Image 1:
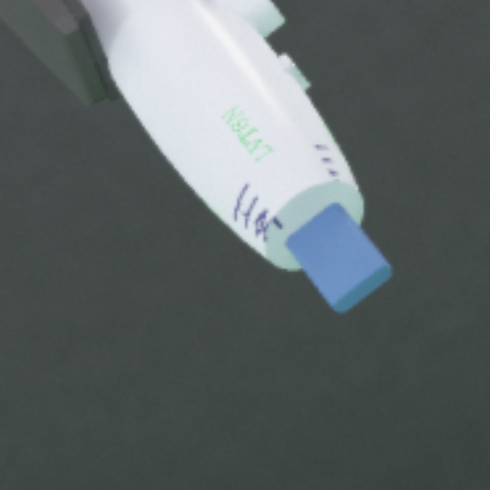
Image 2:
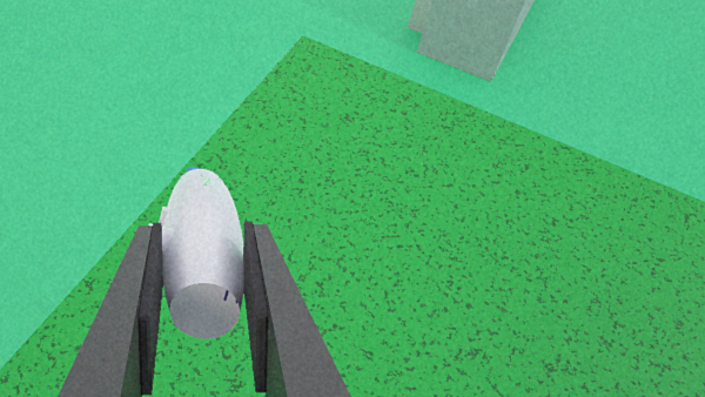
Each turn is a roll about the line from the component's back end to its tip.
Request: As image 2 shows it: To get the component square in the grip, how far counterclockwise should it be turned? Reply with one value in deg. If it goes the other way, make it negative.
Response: 14.1

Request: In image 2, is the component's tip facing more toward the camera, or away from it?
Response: Away

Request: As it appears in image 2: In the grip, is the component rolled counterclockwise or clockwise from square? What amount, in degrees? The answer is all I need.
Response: Clockwise, 14.1 deg

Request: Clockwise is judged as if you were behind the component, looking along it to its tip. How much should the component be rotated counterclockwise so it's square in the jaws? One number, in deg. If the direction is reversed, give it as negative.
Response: 14.1
